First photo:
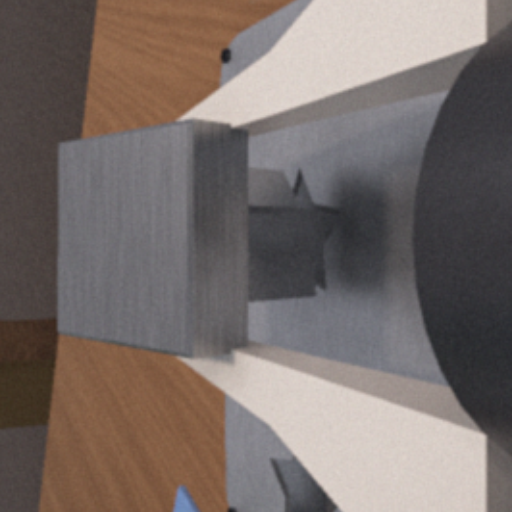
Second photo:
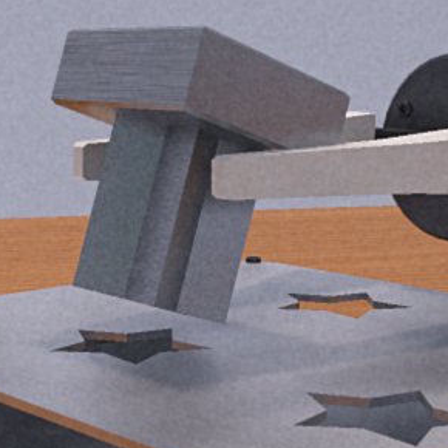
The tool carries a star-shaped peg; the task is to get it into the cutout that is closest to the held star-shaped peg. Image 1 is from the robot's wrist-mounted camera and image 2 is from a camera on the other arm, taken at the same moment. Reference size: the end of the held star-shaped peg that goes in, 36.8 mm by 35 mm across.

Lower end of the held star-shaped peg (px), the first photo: [283, 238]
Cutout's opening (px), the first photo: [300, 235]
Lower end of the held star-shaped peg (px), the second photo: [146, 304]
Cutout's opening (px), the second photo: [129, 343]
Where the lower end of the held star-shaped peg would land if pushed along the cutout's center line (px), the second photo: [146, 341]
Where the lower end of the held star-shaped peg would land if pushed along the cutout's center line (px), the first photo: [309, 238]
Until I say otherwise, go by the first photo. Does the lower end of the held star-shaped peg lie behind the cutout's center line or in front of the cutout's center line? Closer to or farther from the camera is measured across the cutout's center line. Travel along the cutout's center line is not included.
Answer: In front
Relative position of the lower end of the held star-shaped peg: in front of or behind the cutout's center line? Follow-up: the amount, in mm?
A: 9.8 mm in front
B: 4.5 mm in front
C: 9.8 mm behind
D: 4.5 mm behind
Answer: B
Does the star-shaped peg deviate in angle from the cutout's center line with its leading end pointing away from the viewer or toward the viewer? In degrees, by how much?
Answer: 18 degrees away
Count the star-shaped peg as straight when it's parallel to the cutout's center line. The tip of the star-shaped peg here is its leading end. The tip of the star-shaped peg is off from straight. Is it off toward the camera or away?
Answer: away
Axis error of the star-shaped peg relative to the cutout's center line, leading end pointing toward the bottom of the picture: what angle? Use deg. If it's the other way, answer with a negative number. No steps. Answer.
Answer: 0
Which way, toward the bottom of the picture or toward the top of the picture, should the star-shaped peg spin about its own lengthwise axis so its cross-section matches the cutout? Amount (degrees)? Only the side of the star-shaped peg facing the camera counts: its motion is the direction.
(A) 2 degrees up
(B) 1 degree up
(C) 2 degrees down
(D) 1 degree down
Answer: A
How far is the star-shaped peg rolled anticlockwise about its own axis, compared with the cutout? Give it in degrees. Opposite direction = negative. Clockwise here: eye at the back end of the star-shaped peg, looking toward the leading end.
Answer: -2
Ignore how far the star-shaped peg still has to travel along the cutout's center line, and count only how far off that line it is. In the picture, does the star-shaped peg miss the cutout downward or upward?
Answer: It misses downward in the picture.
